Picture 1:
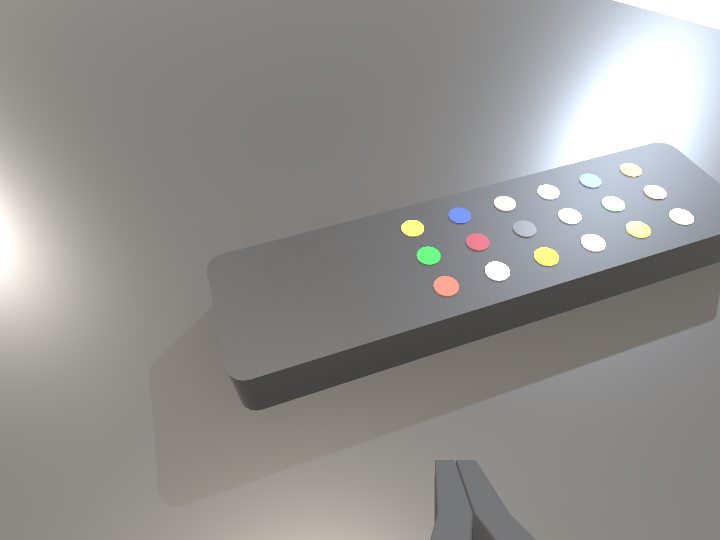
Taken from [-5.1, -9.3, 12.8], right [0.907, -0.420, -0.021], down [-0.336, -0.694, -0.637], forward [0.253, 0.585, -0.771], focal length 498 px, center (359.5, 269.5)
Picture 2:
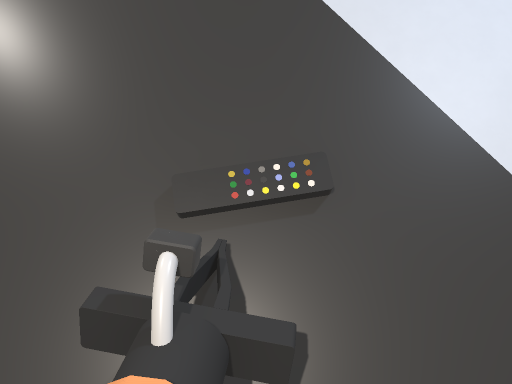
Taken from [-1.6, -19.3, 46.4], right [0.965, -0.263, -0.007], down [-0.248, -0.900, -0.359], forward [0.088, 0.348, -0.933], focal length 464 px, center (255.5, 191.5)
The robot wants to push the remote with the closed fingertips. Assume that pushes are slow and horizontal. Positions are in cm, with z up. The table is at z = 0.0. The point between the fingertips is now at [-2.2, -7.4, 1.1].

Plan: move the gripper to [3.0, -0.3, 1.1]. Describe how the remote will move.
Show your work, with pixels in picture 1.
The push goes from [454, 510] to [477, 225].
In picture 1, it goes mostly up.
The center of mass is at [484, 258]. Projected to the push's height, it's at [485, 253].
The push's line passes left of the center of mass.
Pushing up, left of the center of mass, turns it clockwise.
Answer: It slides, and turns clockwise by about 20° (seen from above).

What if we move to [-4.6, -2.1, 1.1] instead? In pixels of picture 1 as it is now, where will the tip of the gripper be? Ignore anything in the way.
[273, 357]

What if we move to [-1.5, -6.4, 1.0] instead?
[457, 455]

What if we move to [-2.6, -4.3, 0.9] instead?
[377, 400]

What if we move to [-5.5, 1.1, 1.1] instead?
[213, 284]

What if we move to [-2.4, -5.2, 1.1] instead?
[398, 424]

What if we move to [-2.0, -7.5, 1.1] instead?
[465, 509]
